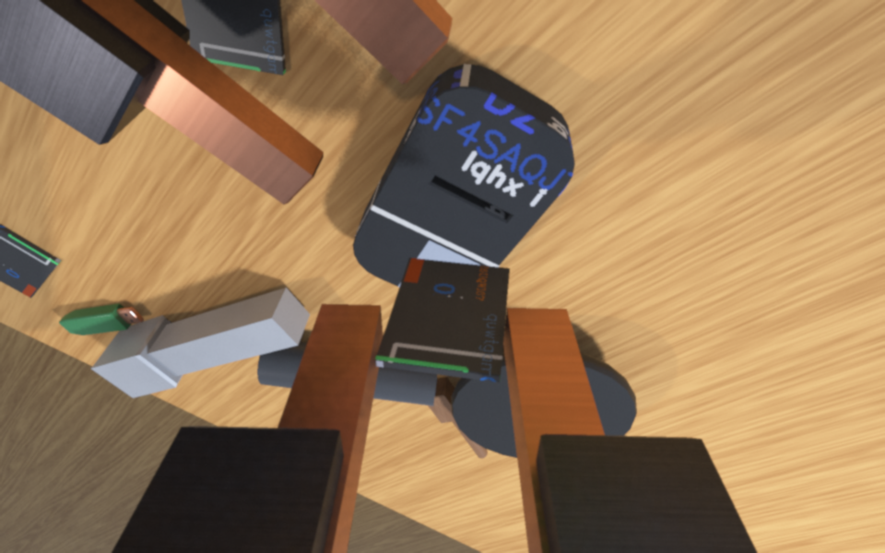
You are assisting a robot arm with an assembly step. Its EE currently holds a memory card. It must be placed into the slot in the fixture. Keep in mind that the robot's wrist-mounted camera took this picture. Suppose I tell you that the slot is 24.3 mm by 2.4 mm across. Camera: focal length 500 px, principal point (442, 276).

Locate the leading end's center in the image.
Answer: (459, 265)
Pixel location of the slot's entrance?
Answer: (471, 199)
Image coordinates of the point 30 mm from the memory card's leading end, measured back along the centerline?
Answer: (438, 363)
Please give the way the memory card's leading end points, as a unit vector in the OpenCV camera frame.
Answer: [0.16, -0.64, 0.75]
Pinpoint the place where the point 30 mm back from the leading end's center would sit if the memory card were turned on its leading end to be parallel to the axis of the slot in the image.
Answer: (447, 367)
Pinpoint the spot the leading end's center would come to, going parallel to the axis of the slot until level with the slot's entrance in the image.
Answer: (466, 200)
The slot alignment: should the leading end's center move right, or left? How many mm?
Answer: Right, 1.4 mm
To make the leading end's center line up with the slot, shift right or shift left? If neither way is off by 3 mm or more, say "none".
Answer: none
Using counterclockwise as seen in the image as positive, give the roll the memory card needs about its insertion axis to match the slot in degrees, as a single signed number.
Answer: -28
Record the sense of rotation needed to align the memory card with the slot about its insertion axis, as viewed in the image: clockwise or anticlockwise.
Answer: clockwise
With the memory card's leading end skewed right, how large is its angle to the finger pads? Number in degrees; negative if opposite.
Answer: 8
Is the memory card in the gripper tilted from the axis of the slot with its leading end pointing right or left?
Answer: Right
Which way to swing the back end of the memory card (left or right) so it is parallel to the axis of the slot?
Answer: Right
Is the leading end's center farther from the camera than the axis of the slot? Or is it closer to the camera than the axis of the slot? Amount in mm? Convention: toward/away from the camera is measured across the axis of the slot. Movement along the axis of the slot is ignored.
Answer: Farther, 0.6 mm
